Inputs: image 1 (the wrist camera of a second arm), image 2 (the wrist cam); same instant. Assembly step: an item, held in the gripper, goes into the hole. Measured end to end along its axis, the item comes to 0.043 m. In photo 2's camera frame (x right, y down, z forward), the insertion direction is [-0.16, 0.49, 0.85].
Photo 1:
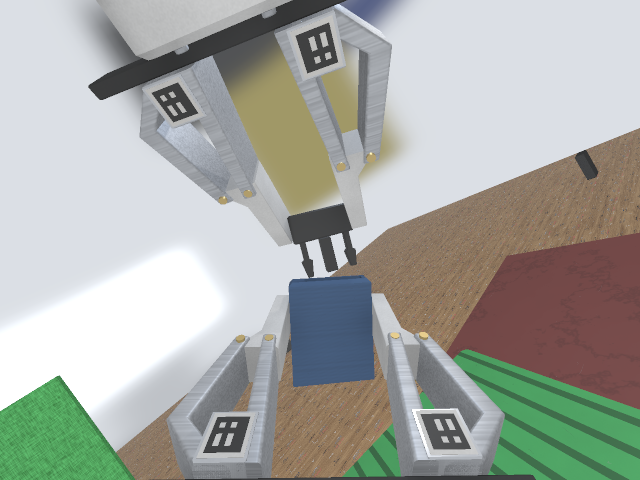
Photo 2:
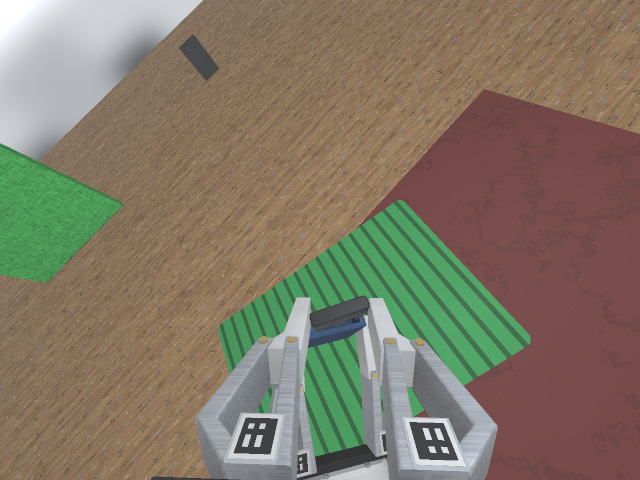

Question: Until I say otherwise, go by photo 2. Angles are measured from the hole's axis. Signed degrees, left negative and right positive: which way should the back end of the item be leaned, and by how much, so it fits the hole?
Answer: +11°
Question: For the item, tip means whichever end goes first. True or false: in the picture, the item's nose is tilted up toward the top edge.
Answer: True
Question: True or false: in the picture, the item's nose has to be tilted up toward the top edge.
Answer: False
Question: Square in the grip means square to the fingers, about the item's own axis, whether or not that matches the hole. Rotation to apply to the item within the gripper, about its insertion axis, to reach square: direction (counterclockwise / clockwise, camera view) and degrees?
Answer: clockwise, 19°
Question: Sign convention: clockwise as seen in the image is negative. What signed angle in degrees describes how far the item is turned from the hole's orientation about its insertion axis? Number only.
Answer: 4
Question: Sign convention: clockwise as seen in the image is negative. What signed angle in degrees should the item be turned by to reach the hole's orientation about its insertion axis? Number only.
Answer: -4
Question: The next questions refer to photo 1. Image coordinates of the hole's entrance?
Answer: [333, 278]
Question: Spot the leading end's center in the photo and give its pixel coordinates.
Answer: [332, 270]
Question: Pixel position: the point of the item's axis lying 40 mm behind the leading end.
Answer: [318, 213]
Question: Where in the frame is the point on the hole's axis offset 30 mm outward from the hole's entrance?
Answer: [331, 234]
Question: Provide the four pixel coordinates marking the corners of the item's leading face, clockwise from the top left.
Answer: [307, 276], [354, 263], [357, 264], [308, 278]
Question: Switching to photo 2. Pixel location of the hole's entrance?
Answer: [338, 322]
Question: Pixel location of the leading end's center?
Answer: [339, 321]
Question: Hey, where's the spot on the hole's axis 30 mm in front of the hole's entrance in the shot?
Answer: [346, 314]
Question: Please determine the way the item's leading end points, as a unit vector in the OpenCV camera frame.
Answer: [0.04, 0.46, 0.89]
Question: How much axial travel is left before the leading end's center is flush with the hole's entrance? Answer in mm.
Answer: 6 mm
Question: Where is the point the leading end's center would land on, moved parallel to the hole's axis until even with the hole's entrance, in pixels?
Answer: [337, 322]
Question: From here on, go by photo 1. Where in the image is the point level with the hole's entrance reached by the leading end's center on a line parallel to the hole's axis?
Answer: [332, 278]
